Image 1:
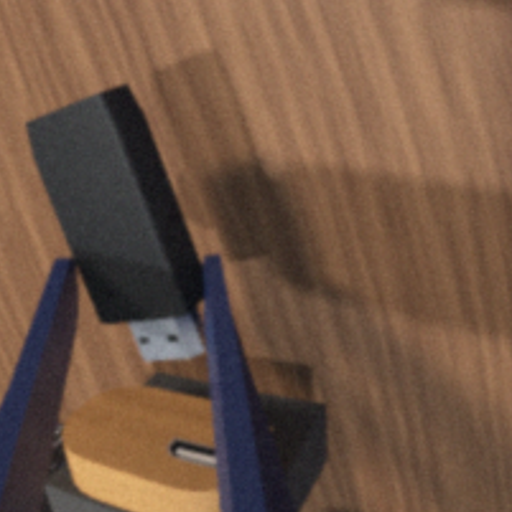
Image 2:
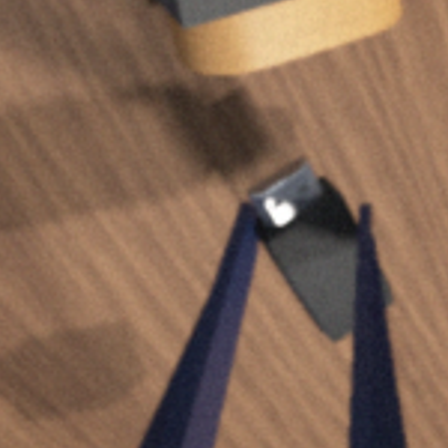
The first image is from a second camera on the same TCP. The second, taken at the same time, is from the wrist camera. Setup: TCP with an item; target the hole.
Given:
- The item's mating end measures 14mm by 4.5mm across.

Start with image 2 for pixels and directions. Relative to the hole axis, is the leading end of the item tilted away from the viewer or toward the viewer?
toward

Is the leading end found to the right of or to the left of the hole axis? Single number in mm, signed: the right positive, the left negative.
1

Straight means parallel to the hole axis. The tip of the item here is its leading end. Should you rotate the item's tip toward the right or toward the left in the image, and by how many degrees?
Toward the right, 14.3°

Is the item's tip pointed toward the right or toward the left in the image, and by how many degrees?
Toward the left, 14.3°

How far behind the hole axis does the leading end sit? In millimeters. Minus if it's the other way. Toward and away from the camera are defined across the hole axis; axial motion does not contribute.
-4
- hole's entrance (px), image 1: (200, 454)
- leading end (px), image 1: (173, 353)
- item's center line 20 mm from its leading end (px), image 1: (132, 252)
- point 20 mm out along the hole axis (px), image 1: (189, 376)
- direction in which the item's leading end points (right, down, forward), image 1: [0.35, 0.93, 0.09]
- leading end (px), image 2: (277, 177)
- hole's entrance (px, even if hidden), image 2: (245, 49)
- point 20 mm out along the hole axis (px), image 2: (263, 139)
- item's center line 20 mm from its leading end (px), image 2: (314, 241)
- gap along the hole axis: 27 mm
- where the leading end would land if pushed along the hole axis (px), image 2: (254, 55)
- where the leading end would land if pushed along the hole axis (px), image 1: (190, 465)
